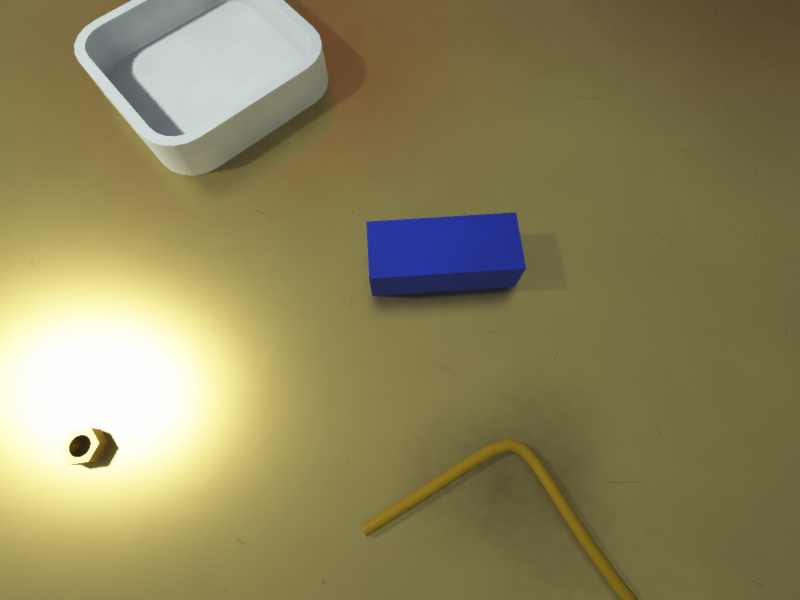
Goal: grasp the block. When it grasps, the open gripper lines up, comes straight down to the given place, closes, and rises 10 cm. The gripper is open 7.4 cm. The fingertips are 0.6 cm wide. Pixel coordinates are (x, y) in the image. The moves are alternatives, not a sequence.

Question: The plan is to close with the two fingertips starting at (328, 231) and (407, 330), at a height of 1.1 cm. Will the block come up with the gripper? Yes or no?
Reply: No

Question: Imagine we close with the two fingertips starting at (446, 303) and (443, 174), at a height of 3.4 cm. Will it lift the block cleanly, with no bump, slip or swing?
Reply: No

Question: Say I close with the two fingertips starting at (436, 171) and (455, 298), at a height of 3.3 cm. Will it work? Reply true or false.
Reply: false

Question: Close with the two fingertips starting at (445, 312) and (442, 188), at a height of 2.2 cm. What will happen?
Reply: It's held firmly, and lifts cleanly.

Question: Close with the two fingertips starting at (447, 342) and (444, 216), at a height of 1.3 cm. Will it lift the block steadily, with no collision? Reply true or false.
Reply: true

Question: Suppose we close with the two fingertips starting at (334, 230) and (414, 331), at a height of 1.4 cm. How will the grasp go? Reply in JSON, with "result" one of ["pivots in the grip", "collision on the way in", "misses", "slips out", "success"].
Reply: {"result": "slips out"}

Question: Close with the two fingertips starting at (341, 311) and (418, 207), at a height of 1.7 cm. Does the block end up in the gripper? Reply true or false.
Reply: false

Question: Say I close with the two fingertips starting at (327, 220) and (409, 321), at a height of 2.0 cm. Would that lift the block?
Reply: No

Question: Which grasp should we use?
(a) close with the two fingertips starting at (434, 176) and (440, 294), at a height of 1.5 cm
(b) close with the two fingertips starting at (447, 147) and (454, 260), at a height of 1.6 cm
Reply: (a)
